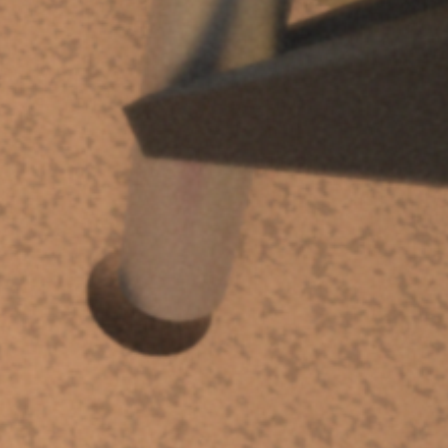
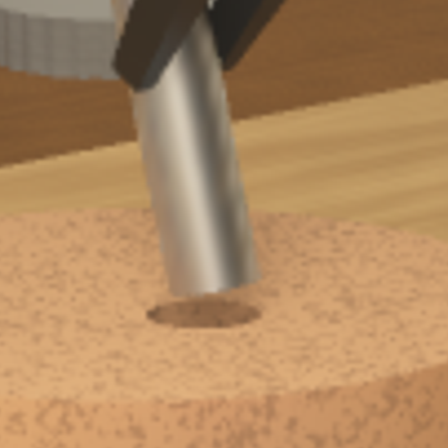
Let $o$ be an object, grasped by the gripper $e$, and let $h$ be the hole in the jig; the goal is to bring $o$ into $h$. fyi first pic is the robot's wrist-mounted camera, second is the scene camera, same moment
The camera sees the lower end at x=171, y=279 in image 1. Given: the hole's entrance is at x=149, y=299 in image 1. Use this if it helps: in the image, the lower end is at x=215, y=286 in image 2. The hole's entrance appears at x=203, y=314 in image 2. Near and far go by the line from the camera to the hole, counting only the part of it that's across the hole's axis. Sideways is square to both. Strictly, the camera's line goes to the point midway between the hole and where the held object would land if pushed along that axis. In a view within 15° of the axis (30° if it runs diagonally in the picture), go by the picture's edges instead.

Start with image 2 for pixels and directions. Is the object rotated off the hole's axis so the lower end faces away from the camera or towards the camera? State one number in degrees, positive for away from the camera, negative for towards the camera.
-8.5
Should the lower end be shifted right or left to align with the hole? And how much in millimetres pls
left, 1.6 mm
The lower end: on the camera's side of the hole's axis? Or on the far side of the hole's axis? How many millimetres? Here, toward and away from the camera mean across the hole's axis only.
far side, 1.7 mm
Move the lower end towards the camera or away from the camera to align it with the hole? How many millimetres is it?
towards, 1.7 mm
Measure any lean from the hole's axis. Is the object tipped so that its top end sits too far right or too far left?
left
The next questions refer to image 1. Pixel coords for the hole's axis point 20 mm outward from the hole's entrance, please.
x=194, y=216
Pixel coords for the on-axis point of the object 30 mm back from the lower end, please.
x=204, y=95
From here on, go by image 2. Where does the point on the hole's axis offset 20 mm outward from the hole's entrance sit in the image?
x=200, y=171
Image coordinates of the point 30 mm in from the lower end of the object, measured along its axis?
x=172, y=69
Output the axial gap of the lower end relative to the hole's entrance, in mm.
3.4 mm
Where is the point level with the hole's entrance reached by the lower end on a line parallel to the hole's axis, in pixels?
x=216, y=311
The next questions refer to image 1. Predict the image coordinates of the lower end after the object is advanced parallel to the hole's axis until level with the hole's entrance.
x=164, y=291
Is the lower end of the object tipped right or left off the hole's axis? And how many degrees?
right, 11.5°
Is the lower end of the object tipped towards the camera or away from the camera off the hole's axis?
towards
